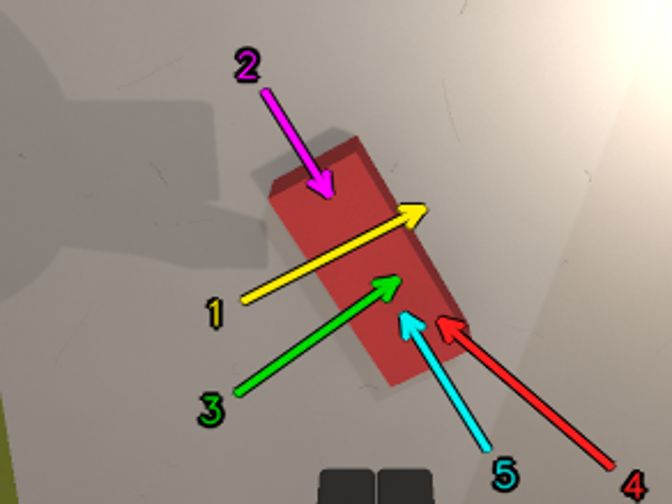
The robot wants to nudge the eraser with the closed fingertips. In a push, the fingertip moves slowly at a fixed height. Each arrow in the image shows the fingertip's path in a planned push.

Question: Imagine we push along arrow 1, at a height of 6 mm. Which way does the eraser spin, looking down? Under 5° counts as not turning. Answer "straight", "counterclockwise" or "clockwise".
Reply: clockwise
